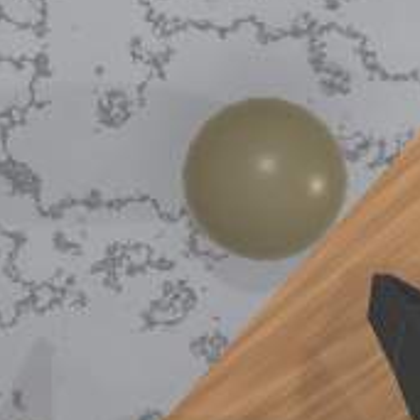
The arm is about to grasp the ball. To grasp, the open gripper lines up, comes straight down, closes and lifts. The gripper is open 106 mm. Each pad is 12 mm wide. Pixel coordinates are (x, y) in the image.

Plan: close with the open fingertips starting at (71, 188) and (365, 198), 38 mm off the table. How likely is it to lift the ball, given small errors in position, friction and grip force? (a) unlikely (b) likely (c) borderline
b
